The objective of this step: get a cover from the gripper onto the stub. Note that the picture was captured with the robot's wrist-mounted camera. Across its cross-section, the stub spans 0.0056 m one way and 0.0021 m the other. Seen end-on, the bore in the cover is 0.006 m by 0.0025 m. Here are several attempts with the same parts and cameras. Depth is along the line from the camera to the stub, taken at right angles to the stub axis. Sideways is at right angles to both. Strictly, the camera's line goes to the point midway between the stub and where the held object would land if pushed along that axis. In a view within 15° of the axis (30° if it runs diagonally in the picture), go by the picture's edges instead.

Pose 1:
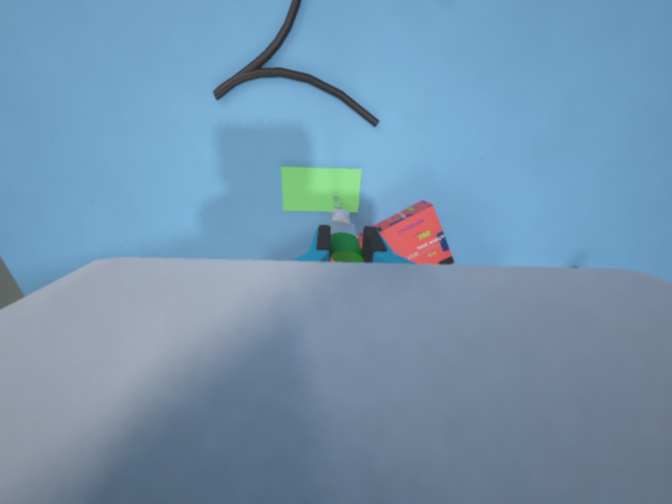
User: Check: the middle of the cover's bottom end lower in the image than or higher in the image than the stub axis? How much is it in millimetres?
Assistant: Lower, 0.2 mm

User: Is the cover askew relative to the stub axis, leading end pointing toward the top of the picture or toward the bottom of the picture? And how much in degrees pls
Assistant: Up, 3°

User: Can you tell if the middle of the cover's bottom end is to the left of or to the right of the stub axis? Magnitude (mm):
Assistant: Right, 1.3 mm

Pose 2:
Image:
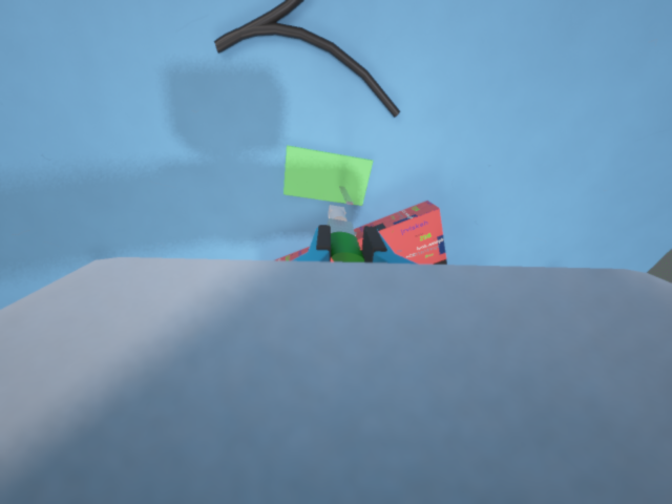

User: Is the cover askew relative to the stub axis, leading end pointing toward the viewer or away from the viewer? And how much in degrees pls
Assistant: Away, 1°

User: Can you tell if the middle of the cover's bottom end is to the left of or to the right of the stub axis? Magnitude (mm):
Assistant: Left, 11.0 mm

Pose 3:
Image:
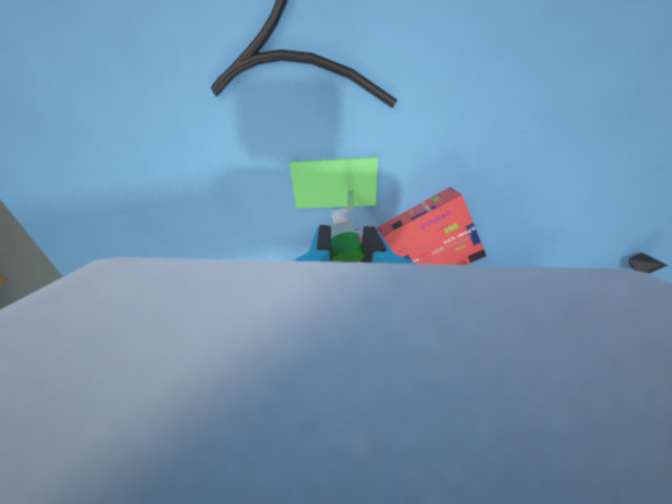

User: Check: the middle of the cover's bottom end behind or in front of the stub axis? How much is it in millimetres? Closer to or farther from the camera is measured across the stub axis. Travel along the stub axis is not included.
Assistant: Behind, 2.4 mm

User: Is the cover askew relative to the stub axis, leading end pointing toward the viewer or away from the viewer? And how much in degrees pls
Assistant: Away, 4°

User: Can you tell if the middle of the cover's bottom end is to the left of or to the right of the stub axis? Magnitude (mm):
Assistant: Left, 7.3 mm

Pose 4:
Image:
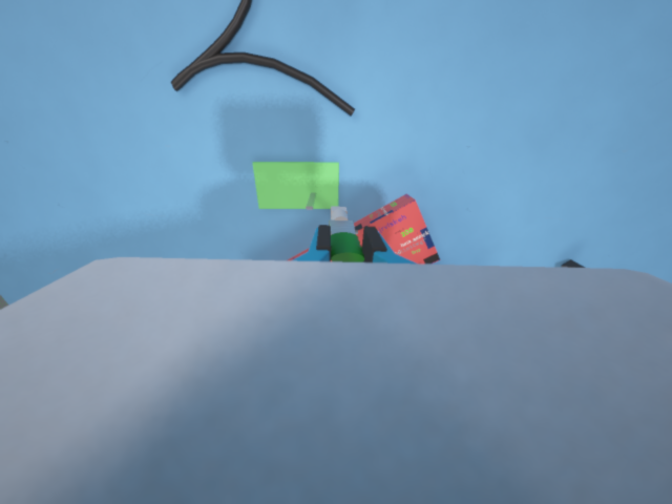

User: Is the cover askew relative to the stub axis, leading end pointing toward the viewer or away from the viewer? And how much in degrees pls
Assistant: Toward, 2°

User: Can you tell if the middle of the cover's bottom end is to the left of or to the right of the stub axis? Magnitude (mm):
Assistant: Right, 20.5 mm

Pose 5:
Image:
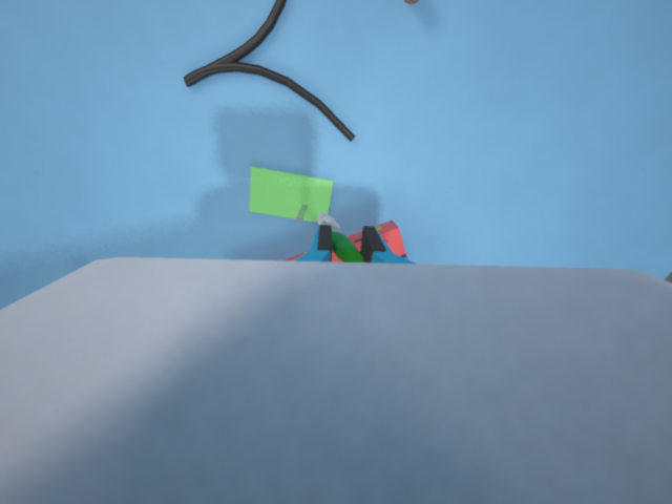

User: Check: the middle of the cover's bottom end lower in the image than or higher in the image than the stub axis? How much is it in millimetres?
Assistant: Higher, 2.6 mm

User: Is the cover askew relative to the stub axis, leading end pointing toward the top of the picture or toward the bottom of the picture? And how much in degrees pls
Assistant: 0°

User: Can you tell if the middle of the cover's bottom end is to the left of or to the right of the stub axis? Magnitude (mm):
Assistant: Right, 19.2 mm

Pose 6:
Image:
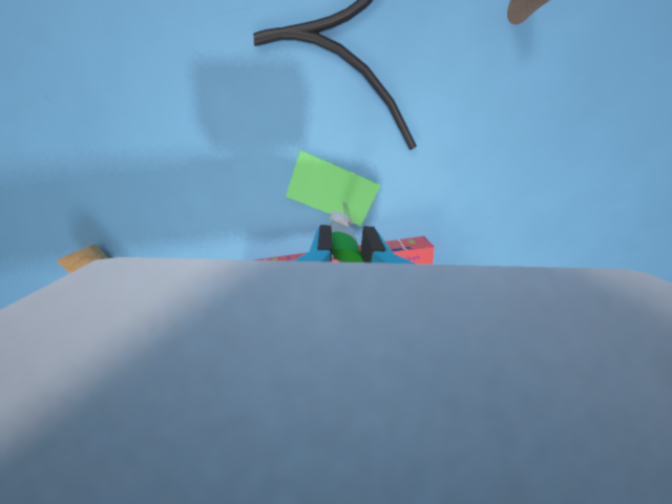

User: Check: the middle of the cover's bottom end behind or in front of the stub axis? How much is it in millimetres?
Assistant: In front, 4.9 mm

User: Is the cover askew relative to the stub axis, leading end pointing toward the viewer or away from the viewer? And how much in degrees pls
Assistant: Away, 2°

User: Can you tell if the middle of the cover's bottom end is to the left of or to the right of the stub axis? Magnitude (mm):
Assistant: Left, 7.0 mm

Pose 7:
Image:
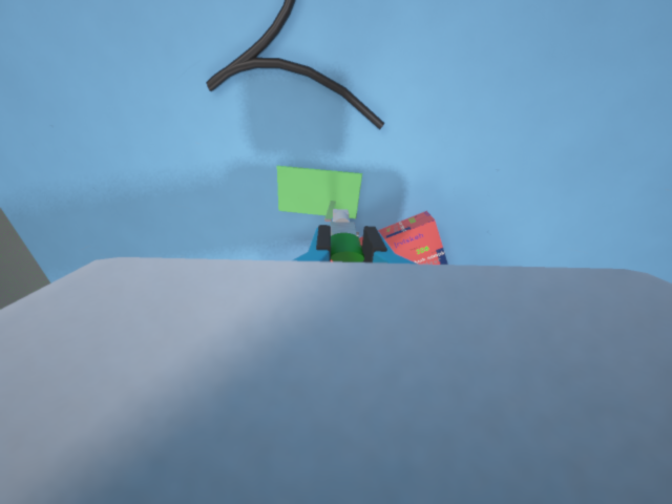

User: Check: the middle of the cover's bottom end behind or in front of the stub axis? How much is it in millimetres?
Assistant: In front, 8.1 mm

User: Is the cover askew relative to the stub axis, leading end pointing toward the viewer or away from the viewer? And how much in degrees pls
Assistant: Away, 3°

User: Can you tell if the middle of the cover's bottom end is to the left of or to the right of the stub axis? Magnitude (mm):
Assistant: Right, 7.7 mm

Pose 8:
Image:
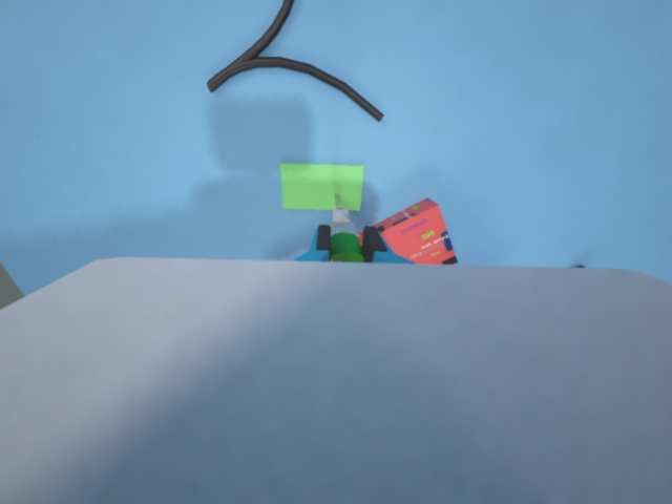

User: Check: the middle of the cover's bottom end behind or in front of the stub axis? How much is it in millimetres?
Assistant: 0.0 mm

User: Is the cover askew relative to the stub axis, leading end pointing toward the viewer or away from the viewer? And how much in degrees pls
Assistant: 0°

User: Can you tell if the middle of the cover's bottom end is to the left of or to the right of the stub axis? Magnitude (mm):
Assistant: 0.0 mm
